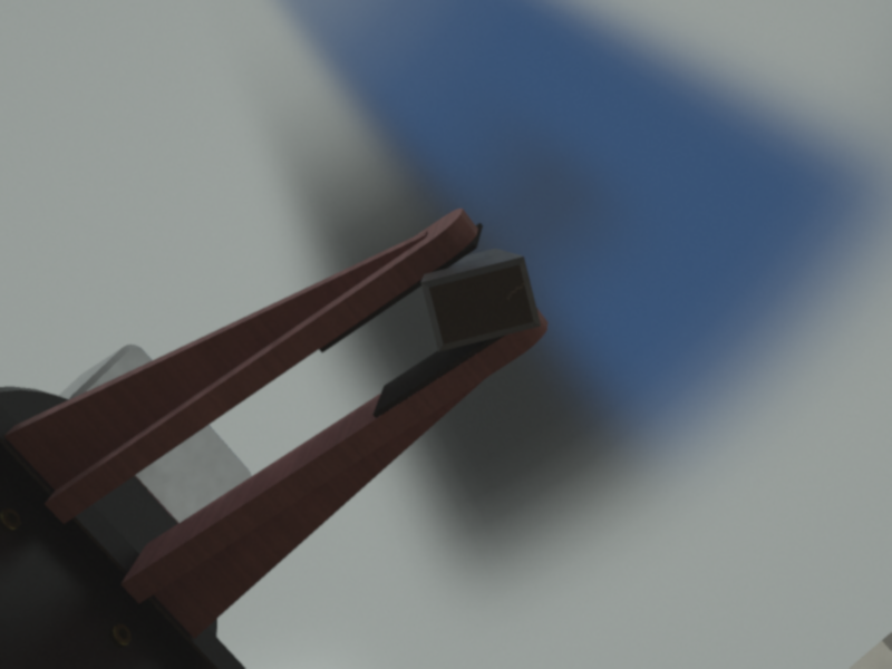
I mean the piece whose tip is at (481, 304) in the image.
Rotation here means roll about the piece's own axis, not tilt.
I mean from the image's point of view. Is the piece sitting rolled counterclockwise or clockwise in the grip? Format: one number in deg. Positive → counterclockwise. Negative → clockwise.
-23
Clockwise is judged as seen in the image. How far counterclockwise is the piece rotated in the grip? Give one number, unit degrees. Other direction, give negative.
-23
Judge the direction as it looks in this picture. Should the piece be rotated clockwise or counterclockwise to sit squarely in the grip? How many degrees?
Counterclockwise, 23°
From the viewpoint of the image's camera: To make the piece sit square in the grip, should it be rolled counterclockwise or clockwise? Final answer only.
Counterclockwise
